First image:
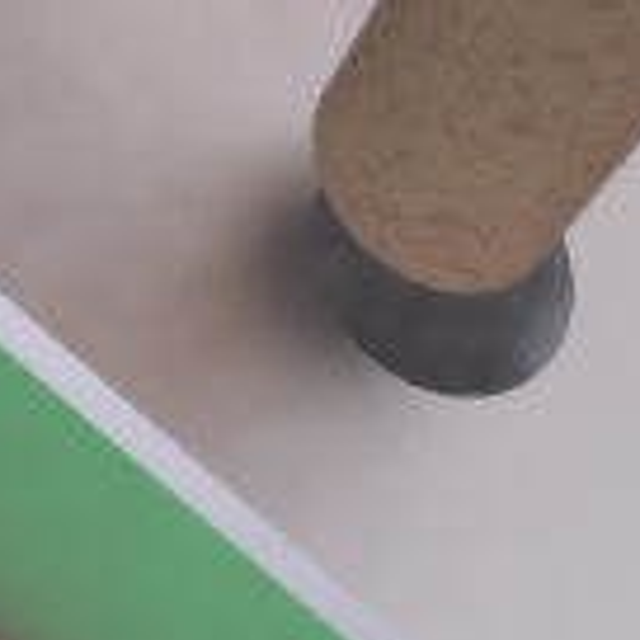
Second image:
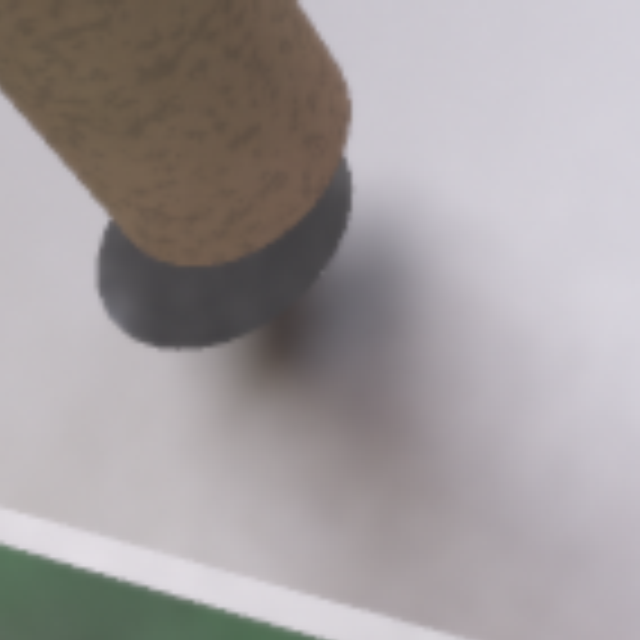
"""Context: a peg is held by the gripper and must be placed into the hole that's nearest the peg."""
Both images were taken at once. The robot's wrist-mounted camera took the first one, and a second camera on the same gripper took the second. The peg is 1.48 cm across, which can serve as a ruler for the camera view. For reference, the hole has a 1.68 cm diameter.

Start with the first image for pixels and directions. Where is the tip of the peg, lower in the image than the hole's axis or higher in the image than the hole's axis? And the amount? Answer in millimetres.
1.3 mm higher
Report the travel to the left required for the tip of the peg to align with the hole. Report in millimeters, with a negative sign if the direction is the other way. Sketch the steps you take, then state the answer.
Tip at [429, 184], hole at [446, 263]
Gap along the axis ≈ 7.2 mm
Pushed straight in, it lands at [390, 229]
Its miss has a component of 57.3 px to the left
Scale that way ≈ 16.38 px/mm
Offset = 57.3 / 16.38 = 3.5 mm
Final answer: -3.5
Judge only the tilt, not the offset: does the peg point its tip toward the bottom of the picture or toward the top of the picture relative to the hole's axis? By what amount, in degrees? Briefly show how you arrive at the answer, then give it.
Tip at [429, 184]
10 mm back along its center line: [492, 97]
If it were straight, that would be at [488, 116]
The difference has a component of 21.3 px toward the top of the picture
At about 17.57 px/mm, that's 21.3 / 17.57 = 1.2 mm
Its tail end leans asin(1.2 / 10) = 7° that way, so its tip points toward the bottom of the picture
Final answer: 7 degrees down
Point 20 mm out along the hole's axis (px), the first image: [567, 136]
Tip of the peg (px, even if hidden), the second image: [236, 160]
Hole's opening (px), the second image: [220, 231]
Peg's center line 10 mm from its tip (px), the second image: [174, 76]
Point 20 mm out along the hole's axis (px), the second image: [96, 35]
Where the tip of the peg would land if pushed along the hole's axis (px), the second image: [276, 227]
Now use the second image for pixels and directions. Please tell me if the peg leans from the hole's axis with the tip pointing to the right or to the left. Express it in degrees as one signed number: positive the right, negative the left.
+3
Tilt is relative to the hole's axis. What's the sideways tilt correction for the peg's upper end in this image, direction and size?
Right, 3°
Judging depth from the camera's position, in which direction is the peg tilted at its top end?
Toward the camera's position
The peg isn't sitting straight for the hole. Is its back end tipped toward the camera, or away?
Toward
